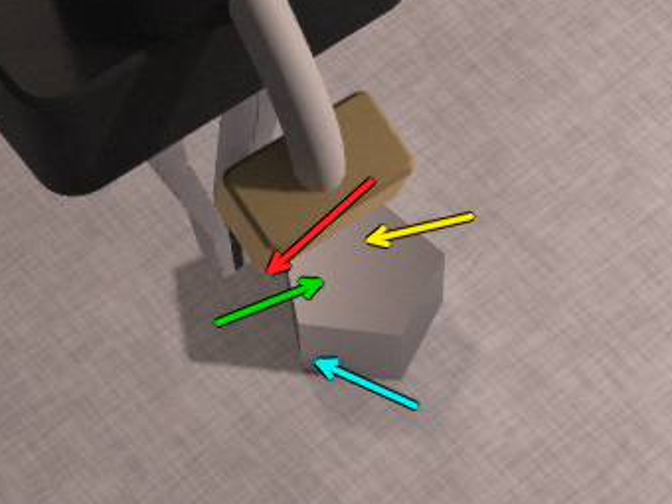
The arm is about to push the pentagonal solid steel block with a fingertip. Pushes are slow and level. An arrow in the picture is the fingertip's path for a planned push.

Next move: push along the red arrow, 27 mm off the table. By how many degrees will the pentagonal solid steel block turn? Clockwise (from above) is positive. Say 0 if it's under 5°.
-15
